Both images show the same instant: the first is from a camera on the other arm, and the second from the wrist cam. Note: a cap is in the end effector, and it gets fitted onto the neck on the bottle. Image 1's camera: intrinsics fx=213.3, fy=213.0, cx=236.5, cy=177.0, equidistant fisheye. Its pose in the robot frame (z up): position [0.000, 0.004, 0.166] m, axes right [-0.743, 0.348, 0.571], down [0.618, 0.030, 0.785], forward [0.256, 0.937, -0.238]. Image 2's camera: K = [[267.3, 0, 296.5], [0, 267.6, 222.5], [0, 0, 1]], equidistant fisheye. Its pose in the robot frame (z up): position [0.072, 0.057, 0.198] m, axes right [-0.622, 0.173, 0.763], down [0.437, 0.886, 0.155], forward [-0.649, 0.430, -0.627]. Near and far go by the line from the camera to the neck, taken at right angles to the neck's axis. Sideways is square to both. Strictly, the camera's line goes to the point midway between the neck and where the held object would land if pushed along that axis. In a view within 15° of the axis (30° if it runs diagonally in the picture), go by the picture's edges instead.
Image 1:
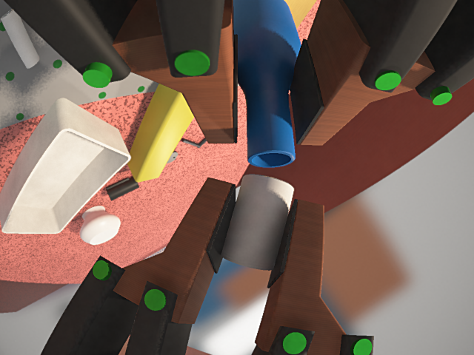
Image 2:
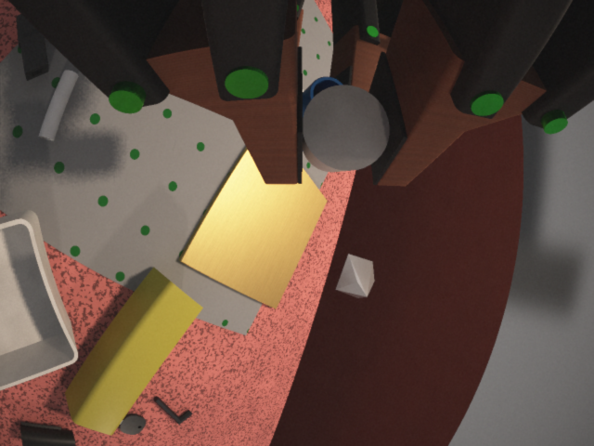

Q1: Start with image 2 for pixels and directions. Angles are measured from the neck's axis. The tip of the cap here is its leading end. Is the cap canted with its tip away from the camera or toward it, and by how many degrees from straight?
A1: Tip away from the camera, 14°

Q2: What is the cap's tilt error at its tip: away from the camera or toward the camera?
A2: The tip is off by 14° away from the camera.

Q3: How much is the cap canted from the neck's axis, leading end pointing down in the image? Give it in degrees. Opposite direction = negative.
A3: 8

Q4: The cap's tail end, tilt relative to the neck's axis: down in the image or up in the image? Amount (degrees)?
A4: 8 degrees up
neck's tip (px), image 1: (271, 160)
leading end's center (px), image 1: (268, 183)
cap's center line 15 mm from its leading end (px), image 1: (256, 230)
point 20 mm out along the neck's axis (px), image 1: (274, 242)
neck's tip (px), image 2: (329, 95)
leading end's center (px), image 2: (331, 142)
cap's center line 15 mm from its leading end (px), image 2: (339, 134)
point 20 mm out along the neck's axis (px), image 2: (362, 72)
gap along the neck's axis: 2.3 mm
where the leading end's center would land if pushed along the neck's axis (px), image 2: (328, 143)
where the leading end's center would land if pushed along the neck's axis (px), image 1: (268, 176)

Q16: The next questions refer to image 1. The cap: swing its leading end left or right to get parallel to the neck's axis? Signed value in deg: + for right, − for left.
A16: -16

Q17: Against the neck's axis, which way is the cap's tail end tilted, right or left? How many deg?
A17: 16 degrees left
